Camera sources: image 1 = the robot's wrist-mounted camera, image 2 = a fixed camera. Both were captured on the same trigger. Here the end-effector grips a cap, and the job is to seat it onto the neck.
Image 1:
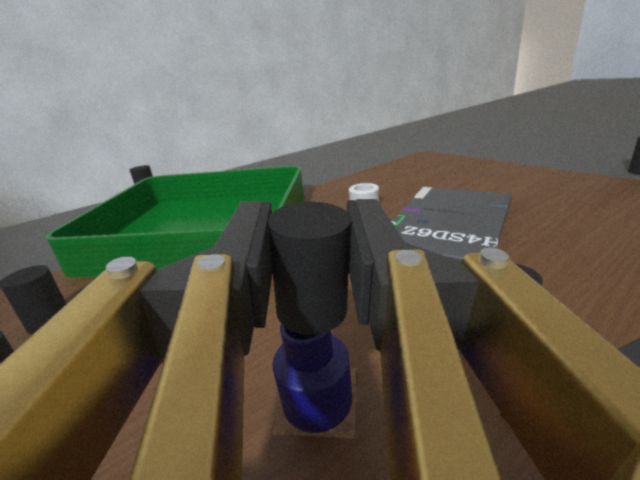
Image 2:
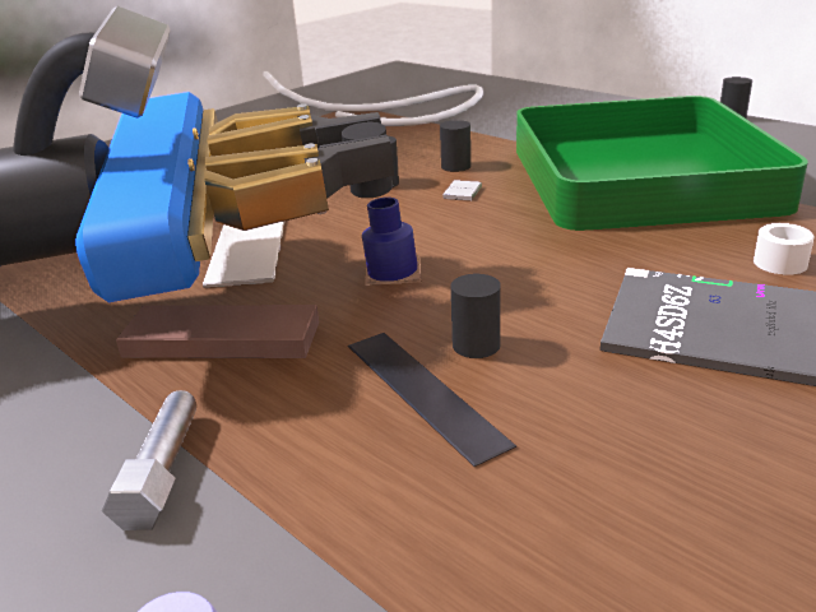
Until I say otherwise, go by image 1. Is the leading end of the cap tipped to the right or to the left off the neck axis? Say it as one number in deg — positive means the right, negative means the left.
-6

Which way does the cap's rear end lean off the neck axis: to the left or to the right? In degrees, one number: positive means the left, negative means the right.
-6
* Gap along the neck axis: 9.0 mm
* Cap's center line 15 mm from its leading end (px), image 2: [367, 158]
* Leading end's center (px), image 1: [311, 309]
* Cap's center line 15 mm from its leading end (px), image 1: [310, 264]
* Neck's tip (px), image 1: [304, 324]

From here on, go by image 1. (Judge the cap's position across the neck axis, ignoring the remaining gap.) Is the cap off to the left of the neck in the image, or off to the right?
It's off to the right.
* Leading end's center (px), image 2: [371, 188]
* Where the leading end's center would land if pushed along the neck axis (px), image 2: [374, 207]
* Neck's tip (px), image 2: [382, 203]
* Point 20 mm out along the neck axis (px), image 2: [376, 162]
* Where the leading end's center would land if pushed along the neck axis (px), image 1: [315, 333]

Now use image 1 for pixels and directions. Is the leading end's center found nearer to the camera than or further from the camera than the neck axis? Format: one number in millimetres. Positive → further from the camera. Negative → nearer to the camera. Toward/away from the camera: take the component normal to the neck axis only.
-4.3

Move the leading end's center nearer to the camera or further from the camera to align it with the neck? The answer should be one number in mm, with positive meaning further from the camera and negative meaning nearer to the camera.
4.3

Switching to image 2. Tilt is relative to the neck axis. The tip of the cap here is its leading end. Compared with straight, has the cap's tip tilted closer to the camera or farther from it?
Farther from the camera.

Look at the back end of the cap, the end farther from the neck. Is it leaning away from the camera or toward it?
Toward it

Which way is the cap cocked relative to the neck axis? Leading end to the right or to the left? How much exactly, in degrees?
1° left

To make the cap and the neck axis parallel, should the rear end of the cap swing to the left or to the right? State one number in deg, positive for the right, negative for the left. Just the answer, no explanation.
-1

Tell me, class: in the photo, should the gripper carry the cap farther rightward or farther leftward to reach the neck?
It should carry it farther rightward.

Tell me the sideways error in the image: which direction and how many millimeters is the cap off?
Left, 3.8 mm
